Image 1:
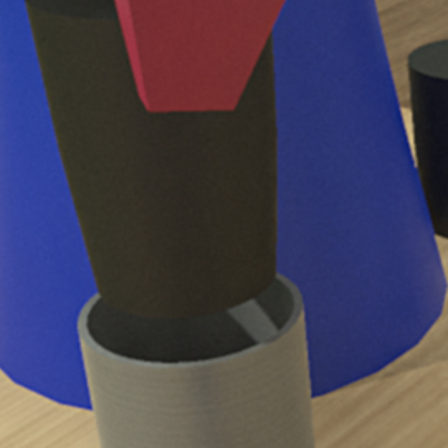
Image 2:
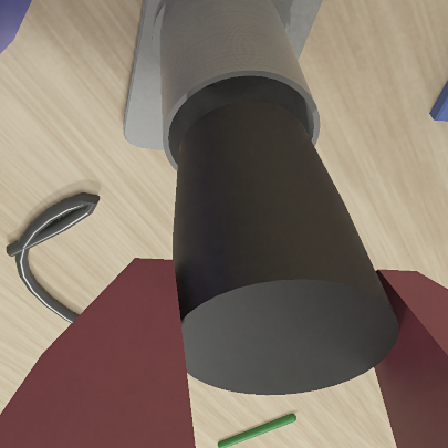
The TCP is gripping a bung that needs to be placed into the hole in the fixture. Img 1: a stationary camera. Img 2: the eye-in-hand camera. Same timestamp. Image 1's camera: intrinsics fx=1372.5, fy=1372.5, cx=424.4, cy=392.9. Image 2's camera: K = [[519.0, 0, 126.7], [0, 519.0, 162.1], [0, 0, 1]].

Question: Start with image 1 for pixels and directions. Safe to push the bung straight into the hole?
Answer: Yes. It's lined up and straight, so guide it straight in.
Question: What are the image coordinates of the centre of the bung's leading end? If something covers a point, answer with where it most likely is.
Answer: (187, 275)
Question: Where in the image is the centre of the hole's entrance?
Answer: (191, 310)
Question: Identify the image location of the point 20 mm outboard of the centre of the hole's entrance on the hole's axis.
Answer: (174, 184)
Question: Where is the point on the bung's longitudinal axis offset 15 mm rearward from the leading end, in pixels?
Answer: (174, 178)
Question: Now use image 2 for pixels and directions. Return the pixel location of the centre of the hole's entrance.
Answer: (240, 137)
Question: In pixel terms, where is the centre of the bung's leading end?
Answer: (242, 153)
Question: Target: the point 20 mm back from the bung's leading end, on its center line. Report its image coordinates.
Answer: (257, 228)
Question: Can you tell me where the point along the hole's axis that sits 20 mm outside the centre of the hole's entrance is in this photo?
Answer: (254, 205)
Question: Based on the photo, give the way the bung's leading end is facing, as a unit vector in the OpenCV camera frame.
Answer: [0.03, -0.66, 0.75]
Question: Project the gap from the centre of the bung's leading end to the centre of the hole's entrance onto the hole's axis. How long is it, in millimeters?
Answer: 5.6 mm
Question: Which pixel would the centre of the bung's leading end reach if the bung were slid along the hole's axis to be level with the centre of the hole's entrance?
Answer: (238, 136)
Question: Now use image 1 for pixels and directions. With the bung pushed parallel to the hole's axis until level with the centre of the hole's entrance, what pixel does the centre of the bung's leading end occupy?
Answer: (192, 309)
